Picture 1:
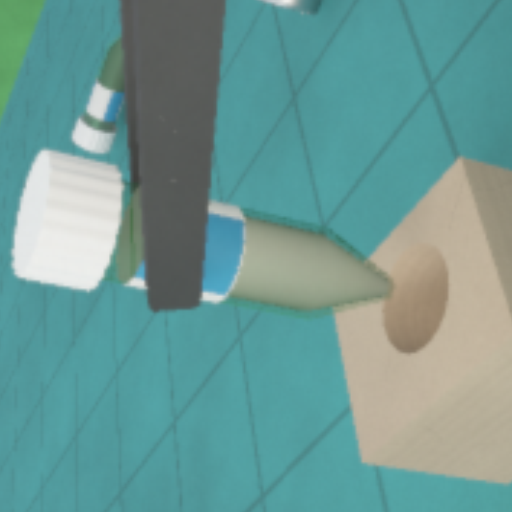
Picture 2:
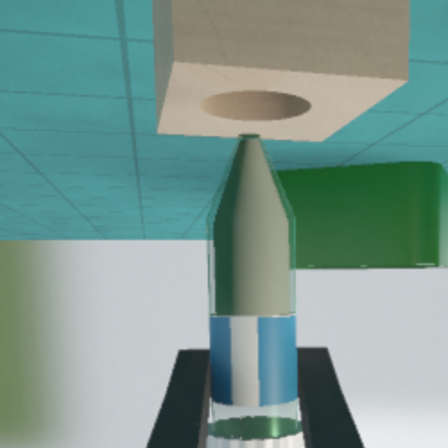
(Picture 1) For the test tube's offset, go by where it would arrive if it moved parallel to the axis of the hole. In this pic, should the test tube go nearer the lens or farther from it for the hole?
Nearer
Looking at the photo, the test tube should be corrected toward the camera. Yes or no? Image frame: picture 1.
Yes
